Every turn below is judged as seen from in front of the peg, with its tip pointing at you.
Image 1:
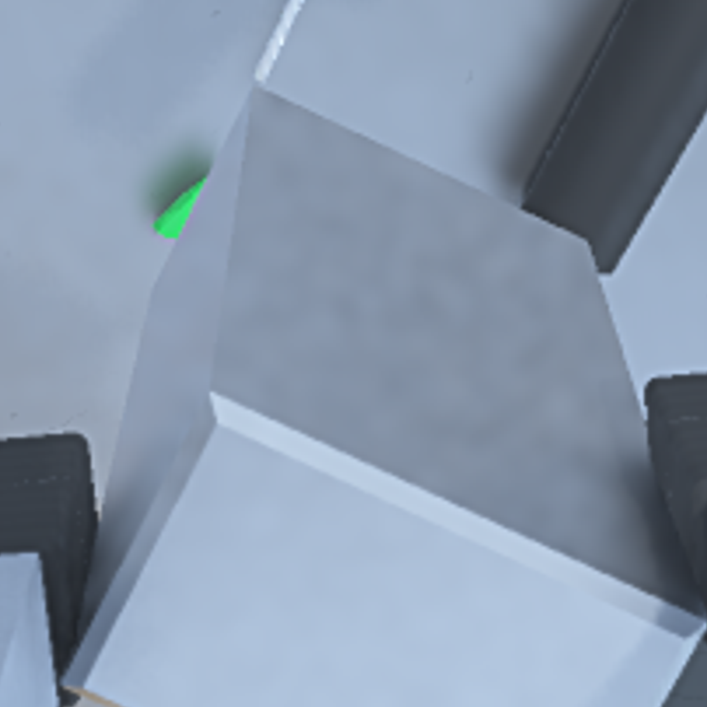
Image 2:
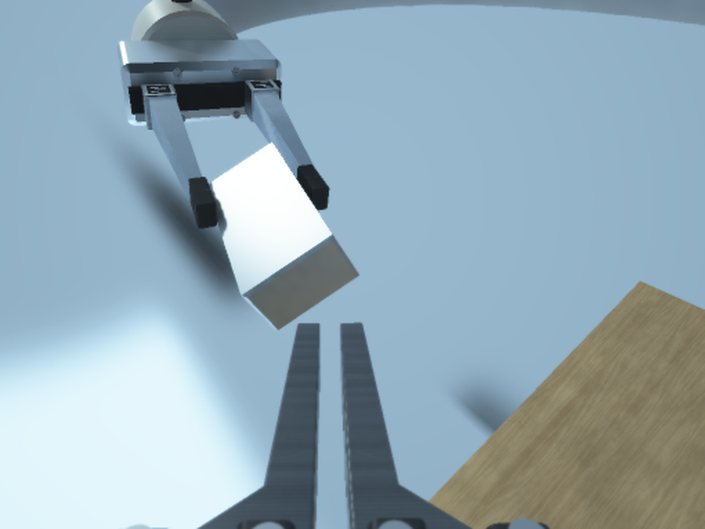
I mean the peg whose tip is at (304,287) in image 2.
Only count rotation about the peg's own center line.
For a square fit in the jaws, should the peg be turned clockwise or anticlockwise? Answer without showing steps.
clockwise

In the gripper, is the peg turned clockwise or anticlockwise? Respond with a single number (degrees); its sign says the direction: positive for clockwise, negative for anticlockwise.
-32
